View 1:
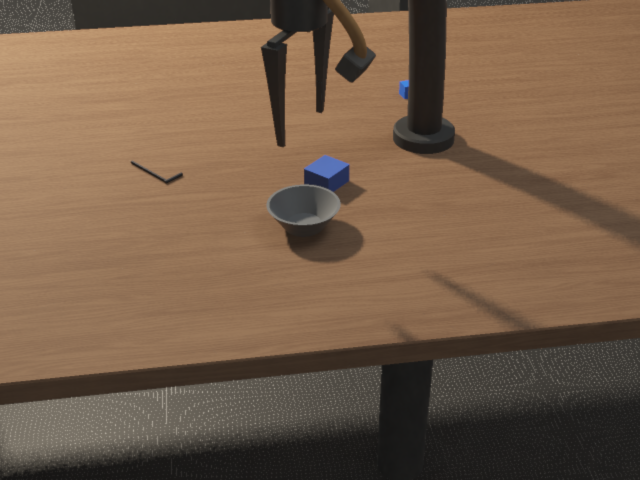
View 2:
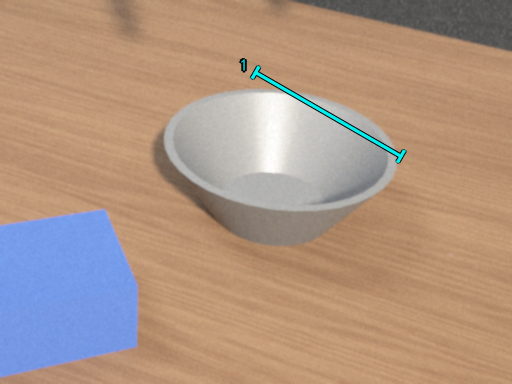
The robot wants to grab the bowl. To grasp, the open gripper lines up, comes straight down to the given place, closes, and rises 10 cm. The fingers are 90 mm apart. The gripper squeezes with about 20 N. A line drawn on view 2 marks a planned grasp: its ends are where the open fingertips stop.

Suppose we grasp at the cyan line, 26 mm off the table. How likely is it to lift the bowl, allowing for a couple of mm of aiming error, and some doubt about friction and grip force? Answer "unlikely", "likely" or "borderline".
unlikely
